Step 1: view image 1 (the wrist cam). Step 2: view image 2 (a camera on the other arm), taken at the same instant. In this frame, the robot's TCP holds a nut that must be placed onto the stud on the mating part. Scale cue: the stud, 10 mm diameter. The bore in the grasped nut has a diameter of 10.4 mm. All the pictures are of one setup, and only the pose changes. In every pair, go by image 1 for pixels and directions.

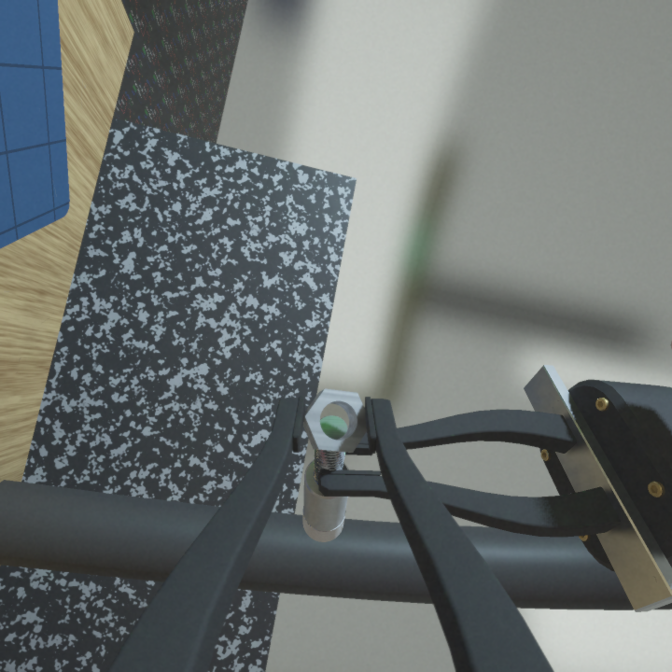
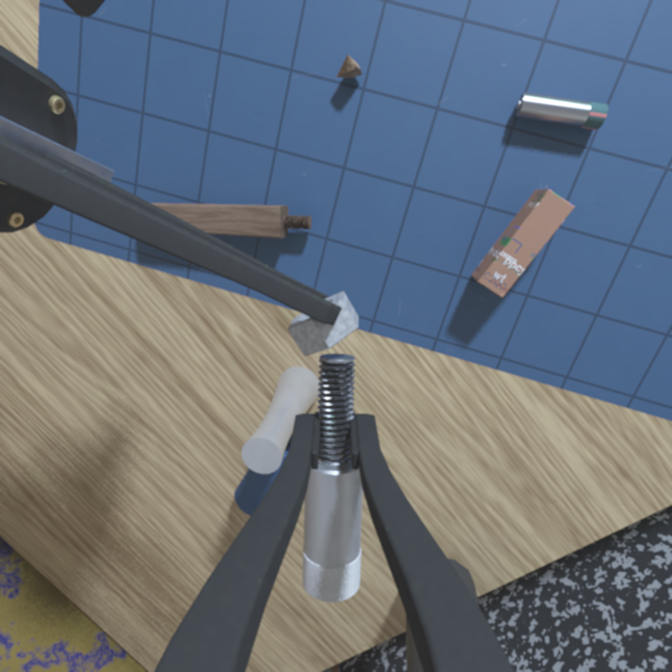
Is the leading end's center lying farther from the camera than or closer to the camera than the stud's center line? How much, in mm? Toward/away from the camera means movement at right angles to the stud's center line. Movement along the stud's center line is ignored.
Closer, 1.4 mm
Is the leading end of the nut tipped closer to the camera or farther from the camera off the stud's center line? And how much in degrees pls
Farther, 31°
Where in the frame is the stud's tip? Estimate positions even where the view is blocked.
(332, 428)

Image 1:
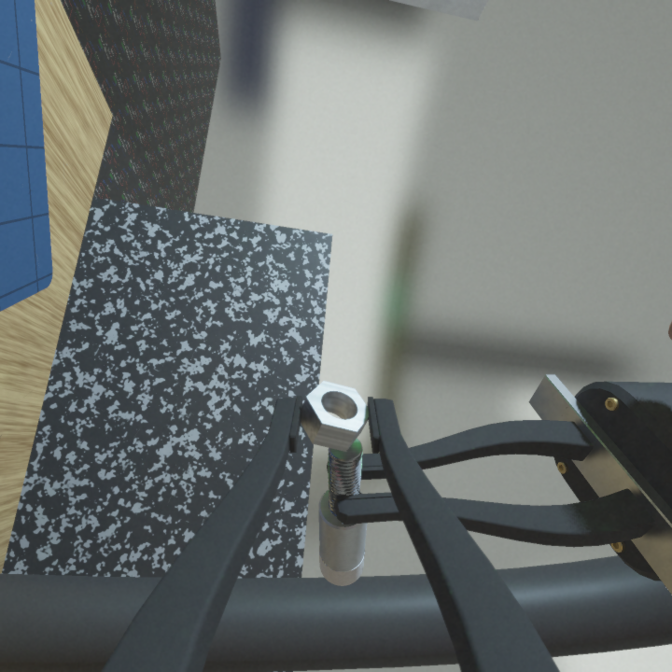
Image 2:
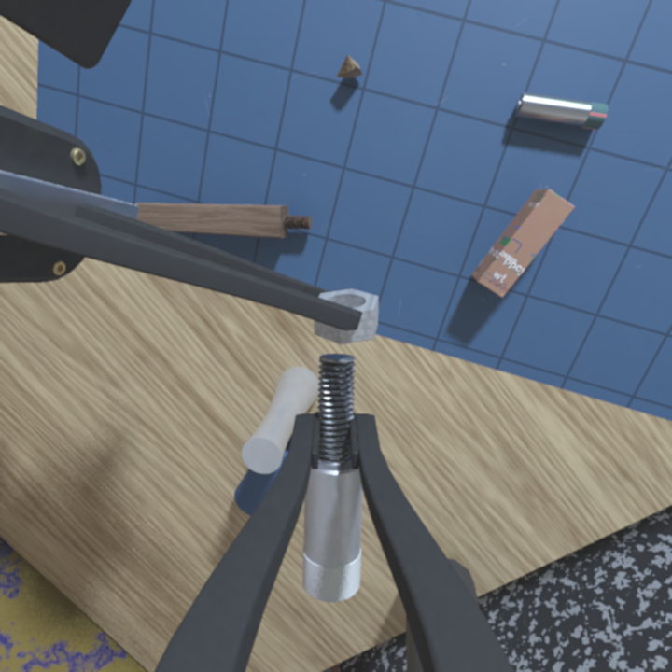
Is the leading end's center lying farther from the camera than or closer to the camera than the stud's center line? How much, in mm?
Farther, 1.6 mm
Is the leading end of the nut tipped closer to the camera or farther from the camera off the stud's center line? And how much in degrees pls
Closer, 1°
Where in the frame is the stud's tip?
(345, 446)
